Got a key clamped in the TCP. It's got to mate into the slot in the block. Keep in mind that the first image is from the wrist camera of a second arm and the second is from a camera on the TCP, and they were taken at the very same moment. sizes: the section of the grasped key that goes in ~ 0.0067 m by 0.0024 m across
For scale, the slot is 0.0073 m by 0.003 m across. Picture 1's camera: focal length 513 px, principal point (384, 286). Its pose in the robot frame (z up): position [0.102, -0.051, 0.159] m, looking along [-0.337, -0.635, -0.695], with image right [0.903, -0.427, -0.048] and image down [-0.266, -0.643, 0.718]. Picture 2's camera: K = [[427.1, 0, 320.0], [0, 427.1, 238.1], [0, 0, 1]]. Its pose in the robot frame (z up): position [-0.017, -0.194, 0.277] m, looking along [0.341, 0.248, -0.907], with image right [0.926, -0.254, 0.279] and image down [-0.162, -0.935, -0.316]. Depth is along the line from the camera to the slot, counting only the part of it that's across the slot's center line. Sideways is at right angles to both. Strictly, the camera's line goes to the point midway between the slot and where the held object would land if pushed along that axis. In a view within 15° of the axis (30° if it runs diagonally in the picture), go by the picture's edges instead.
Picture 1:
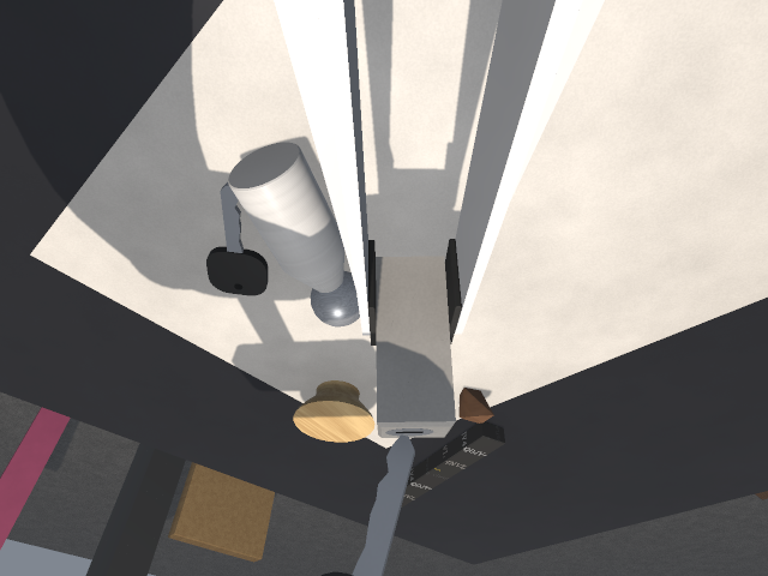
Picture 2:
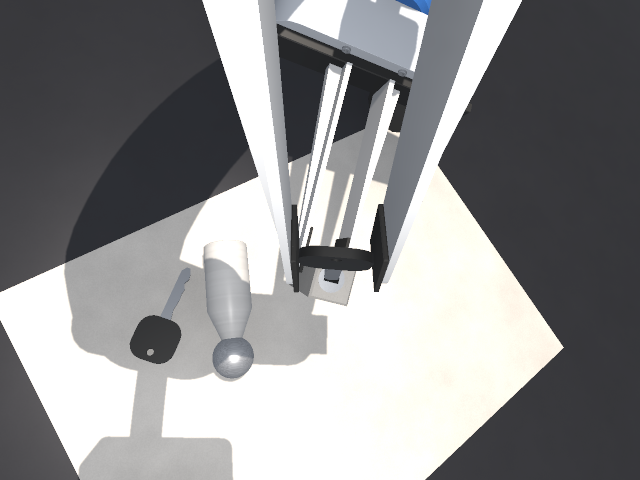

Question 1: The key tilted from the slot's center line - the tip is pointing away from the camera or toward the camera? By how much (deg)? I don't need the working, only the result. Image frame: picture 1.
away, 11 degrees
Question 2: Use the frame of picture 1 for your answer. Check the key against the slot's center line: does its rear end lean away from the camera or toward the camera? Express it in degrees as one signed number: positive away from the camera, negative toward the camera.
-11
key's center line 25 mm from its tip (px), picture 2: (332, 268)
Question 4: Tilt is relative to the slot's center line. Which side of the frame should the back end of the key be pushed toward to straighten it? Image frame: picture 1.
Right
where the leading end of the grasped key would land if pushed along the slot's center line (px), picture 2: (329, 276)
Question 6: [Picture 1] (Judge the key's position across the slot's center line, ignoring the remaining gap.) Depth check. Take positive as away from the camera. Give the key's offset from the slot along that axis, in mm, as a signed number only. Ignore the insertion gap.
-0.8
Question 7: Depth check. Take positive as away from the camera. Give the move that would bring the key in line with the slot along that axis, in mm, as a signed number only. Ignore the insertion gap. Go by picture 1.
+0.8
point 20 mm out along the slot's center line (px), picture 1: (412, 515)
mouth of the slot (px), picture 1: (409, 432)
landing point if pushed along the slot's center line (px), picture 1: (405, 431)
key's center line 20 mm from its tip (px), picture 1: (383, 516)
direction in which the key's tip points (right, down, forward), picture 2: [-0.01, 0.22, 0.97]
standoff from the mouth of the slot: 1.4 mm
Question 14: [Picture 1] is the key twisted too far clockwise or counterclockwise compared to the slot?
counterclockwise
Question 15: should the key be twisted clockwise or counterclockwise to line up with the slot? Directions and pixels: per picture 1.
clockwise
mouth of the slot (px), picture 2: (331, 279)
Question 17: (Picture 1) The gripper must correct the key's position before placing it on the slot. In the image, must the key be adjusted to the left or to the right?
To the right
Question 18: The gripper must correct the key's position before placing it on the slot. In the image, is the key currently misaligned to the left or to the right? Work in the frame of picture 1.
To the left
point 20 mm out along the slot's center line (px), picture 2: (345, 284)
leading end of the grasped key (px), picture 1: (405, 437)
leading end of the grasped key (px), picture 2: (330, 277)
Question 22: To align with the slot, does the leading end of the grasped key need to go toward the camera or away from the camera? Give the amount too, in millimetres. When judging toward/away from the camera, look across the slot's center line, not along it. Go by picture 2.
away, 1.2 mm
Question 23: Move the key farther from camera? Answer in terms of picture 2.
Yes
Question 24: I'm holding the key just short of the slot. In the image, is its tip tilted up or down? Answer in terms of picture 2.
Down
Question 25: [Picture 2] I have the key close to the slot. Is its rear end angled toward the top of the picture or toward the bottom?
Top
